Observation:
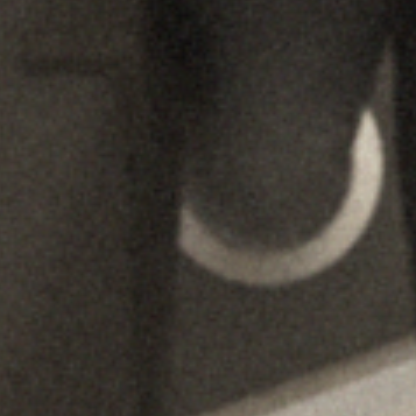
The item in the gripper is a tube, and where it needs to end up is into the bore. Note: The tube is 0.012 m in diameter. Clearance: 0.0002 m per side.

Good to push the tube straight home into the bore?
Not yet. Tilt the tube's tail end 3° down in the image, pivoting on its tip. Then push it straight in.
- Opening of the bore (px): [265, 163]
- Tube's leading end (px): [265, 158]
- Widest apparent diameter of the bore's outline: 171 px
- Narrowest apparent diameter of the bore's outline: 165 px
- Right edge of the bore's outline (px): [349, 163]
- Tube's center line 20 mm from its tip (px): [273, 95]
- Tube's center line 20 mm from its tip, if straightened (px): [264, 114]
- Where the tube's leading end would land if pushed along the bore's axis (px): [265, 161]
